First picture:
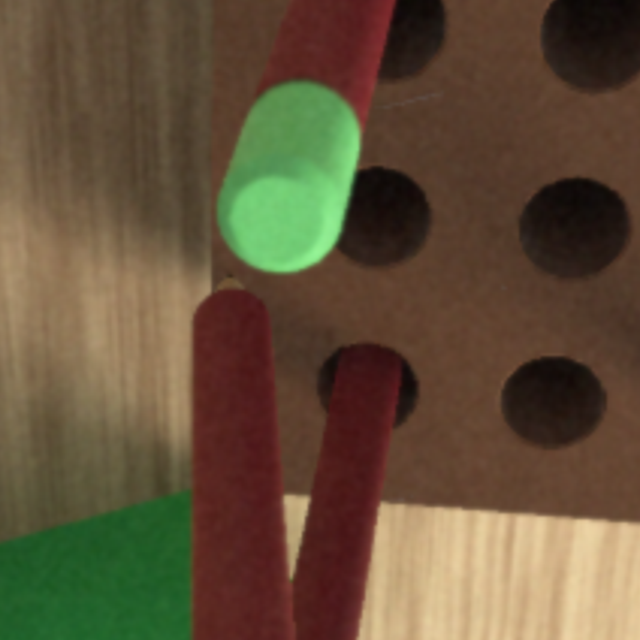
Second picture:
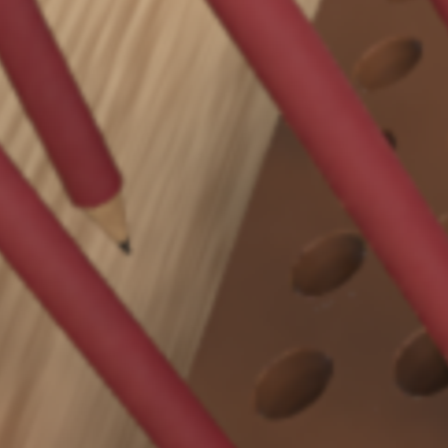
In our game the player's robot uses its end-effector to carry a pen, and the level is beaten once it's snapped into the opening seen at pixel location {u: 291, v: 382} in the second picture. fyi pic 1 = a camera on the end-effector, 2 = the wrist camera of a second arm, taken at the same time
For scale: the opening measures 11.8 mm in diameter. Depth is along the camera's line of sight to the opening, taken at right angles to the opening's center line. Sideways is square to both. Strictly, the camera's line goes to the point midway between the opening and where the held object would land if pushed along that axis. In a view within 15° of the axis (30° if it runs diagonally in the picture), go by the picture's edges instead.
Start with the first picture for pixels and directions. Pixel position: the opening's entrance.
x=376, y=218

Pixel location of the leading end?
x=229, y=276

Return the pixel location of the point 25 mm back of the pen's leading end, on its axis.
x=233, y=390

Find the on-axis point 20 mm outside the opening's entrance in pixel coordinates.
x=359, y=301

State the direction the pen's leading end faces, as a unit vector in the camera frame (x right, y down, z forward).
[0.03, -0.58, 0.81]

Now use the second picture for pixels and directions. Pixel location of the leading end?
x=128, y=252

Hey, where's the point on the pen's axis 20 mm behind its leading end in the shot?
x=71, y=138

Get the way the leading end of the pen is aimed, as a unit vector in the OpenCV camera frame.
[0.31, 0.81, 0.51]

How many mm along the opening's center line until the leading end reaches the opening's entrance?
24.5 mm

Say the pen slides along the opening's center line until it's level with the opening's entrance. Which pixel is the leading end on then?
x=219, y=372

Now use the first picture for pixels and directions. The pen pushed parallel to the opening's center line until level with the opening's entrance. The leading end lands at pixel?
x=261, y=177

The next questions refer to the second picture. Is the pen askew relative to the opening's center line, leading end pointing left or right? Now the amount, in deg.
9° left

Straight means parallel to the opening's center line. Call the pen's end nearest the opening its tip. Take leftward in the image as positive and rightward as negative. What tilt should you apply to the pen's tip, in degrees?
-9°

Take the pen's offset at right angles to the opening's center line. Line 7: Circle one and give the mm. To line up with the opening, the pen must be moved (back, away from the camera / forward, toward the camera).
Forward, toward the camera, 11.5 mm

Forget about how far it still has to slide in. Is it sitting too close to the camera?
No

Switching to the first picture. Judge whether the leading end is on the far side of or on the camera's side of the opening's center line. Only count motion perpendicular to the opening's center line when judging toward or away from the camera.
camera's side

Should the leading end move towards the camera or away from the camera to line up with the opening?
away
